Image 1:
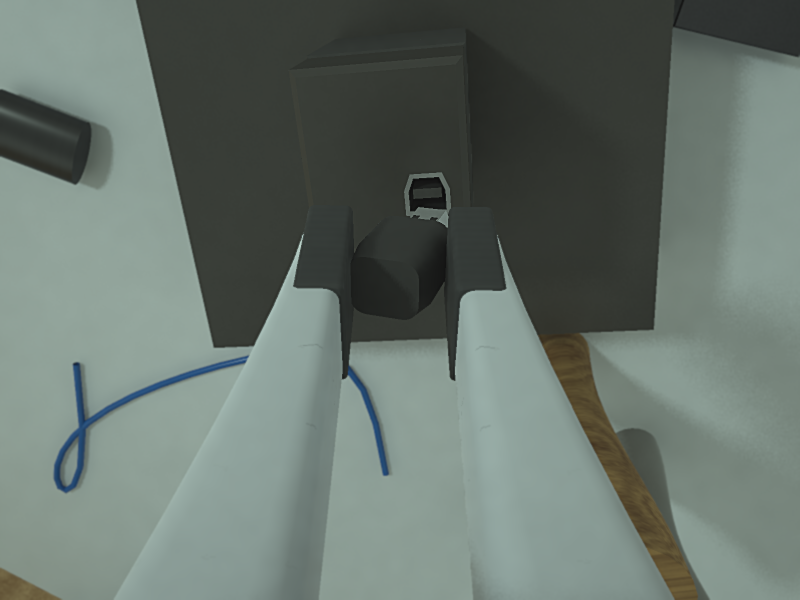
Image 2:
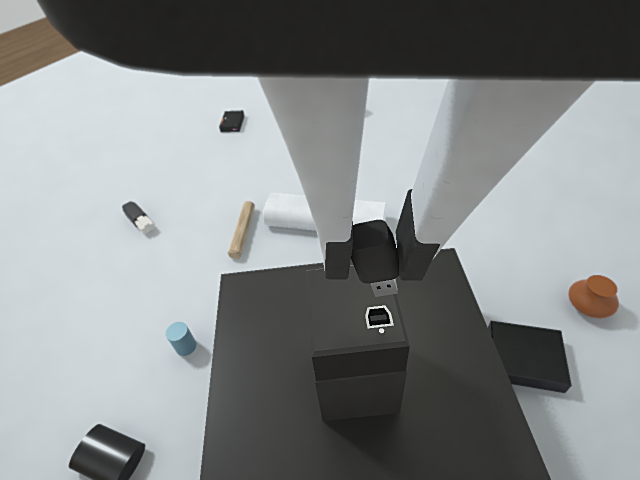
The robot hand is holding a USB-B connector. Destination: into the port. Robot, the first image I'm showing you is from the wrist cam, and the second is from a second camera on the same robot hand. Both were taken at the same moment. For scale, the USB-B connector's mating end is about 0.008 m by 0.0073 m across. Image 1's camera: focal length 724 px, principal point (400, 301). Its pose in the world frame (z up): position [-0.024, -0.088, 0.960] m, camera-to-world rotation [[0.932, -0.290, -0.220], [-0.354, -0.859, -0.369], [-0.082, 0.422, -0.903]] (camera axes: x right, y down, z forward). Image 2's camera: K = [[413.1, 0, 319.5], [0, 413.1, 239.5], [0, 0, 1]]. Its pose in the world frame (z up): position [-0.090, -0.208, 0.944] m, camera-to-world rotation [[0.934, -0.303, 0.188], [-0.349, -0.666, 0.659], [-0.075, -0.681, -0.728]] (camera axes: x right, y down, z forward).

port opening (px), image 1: (427, 194)
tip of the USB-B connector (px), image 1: (432, 225)
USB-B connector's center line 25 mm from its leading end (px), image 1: (392, 277)
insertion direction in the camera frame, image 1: [0.08, -0.42, 0.90]
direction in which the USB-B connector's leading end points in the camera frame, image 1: [0.30, -0.44, 0.85]
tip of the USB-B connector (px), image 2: (385, 287)
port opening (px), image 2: (378, 316)
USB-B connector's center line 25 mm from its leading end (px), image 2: (371, 243)
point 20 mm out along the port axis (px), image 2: (380, 286)
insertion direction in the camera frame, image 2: [0.07, 0.68, 0.73]
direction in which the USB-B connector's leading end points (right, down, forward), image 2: [0.30, 0.63, 0.72]
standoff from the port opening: 19.9 mm
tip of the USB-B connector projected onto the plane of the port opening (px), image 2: (383, 317)
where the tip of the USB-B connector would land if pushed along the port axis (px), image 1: (436, 196)

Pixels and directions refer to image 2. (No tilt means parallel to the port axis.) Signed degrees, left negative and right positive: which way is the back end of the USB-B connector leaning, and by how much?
-13°

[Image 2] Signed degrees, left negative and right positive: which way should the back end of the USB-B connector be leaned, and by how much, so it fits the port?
+13°

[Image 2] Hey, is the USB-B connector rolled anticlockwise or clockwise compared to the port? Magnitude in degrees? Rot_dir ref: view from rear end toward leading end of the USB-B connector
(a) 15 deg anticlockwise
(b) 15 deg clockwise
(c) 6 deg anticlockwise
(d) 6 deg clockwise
d

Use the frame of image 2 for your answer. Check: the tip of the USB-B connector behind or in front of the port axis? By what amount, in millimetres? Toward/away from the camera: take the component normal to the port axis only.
in front, 0.2 mm

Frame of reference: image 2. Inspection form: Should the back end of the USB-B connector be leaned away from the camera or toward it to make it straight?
The back end should be leaned 4° away from the camera.

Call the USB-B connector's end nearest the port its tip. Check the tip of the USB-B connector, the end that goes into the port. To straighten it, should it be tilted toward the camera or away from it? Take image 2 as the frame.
Toward the camera

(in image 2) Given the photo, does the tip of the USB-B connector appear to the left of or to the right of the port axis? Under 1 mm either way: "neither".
right

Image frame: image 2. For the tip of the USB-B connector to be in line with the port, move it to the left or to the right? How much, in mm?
left, 2.0 mm

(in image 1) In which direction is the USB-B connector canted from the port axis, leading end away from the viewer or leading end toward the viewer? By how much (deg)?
toward, 4 deg

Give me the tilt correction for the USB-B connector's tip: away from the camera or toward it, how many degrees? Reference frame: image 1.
Away from the camera, 4°
